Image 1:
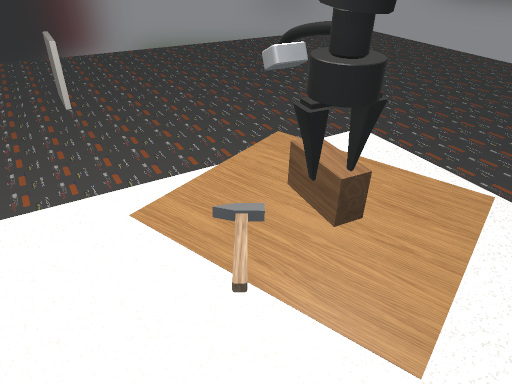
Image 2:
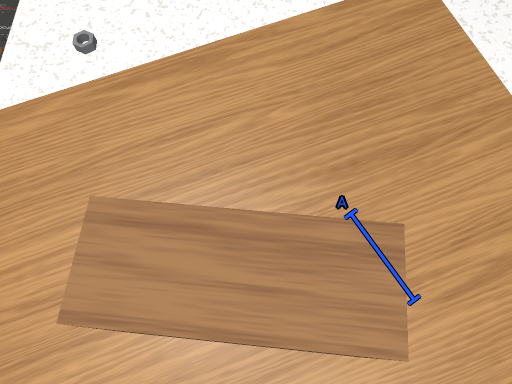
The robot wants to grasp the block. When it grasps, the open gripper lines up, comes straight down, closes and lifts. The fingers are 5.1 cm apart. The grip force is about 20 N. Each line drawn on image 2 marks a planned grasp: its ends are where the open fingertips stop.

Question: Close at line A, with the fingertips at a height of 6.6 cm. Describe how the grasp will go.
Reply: It slips out as the fingers close.
